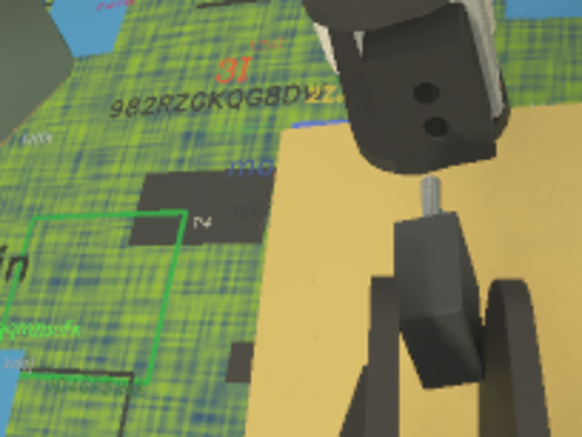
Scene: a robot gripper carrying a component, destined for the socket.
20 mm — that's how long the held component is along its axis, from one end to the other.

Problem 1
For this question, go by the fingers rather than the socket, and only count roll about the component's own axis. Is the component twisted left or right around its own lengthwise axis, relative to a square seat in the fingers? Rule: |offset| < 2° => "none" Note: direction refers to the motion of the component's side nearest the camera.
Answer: Left
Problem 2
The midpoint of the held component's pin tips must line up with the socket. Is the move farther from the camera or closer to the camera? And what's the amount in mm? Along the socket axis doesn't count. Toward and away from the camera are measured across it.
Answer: 0 mm
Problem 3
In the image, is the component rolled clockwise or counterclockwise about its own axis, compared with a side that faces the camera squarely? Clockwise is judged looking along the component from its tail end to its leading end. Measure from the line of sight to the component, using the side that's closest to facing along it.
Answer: Counterclockwise
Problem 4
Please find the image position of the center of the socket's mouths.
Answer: (431, 112)
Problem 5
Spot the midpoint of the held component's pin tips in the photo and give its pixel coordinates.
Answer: (436, 200)
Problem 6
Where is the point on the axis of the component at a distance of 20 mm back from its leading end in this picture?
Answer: (441, 350)
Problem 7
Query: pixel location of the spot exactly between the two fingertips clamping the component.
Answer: (440, 310)
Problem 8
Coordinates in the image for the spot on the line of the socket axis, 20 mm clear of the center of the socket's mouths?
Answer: (436, 234)
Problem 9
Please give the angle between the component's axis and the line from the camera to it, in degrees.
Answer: 43°
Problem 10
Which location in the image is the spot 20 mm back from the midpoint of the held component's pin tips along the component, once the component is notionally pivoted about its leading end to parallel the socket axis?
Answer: (441, 351)
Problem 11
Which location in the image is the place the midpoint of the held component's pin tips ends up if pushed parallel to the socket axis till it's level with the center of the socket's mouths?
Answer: (432, 114)
